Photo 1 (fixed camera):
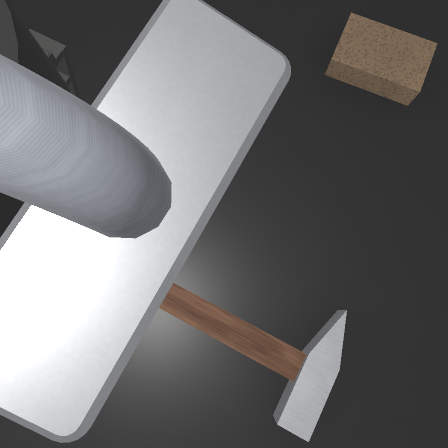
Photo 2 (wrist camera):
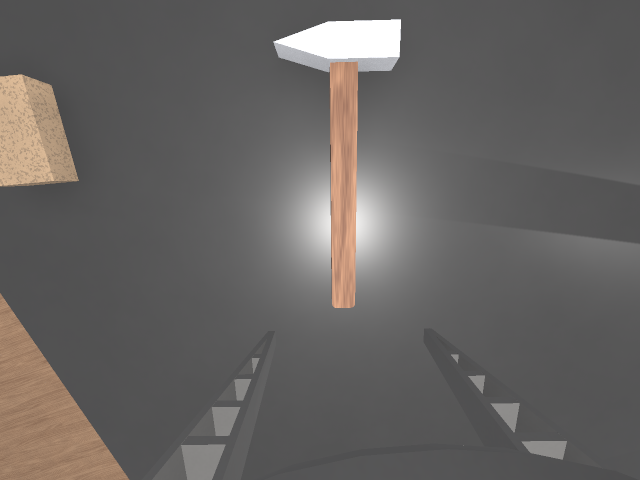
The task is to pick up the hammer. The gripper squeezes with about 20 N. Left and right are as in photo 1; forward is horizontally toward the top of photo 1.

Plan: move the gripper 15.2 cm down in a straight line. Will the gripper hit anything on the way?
No.
